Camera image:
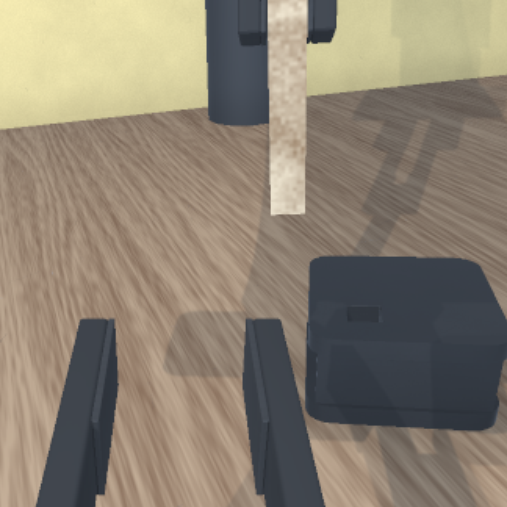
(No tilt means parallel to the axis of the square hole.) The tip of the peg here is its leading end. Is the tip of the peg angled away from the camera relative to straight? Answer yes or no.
yes
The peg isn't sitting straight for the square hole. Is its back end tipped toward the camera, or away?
Toward
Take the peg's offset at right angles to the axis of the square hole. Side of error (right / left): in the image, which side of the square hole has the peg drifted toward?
Left
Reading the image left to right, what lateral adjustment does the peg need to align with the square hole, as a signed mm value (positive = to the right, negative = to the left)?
+28.1 mm
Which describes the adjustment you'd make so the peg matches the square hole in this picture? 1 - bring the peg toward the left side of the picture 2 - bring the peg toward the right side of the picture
2
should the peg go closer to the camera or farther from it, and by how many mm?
farther from the camera, 12.8 mm
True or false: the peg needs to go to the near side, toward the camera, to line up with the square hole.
False
